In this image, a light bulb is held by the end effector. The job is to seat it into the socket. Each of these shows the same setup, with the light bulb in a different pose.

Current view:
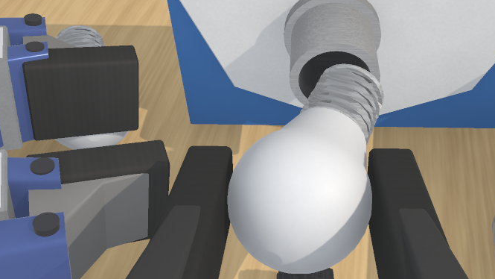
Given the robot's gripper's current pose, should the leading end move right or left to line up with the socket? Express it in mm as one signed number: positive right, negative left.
-4.0

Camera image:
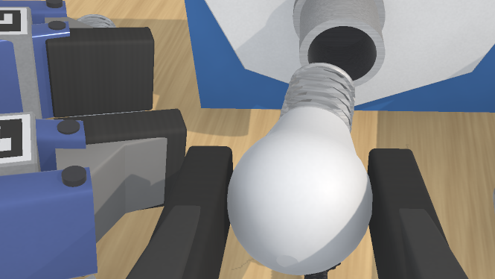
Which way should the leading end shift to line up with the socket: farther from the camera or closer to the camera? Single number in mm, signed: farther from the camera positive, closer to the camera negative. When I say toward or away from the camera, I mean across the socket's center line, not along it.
-0.8
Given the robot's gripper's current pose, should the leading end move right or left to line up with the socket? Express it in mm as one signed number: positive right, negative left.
5.5

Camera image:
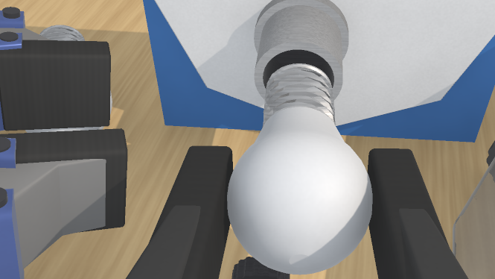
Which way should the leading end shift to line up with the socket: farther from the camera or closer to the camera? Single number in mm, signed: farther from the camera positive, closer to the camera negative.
-0.2
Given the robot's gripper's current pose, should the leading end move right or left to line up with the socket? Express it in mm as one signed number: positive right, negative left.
-0.3
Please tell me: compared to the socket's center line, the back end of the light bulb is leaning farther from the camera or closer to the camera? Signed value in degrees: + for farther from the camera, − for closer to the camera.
0

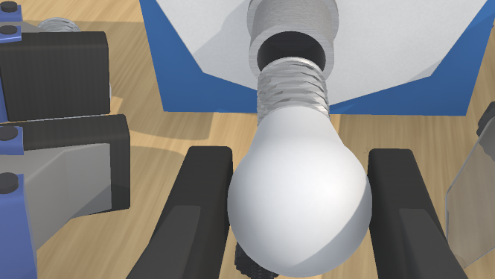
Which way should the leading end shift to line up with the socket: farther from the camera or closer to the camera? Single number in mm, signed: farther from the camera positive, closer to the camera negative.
1.8
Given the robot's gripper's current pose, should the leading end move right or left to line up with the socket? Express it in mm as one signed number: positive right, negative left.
-0.2
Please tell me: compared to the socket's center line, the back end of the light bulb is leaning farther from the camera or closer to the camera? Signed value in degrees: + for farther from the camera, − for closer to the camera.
5

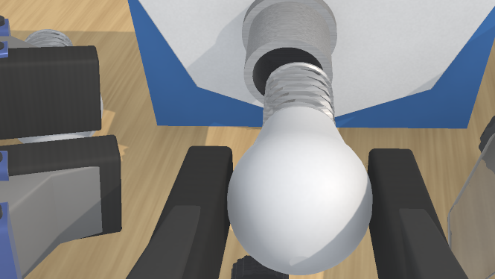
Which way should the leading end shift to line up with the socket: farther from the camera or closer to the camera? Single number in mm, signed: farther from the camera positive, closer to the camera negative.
-0.1
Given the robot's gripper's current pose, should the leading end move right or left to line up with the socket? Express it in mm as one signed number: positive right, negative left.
-2.7
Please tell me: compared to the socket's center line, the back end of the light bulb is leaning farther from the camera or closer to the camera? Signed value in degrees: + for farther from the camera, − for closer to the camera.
0

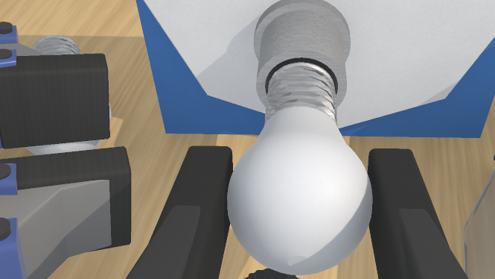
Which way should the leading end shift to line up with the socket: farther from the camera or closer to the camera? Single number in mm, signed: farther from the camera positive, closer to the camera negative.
0.0
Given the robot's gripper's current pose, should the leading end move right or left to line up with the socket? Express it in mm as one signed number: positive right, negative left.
0.0
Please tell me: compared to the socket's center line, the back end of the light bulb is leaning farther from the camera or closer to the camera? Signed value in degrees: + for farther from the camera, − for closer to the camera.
0
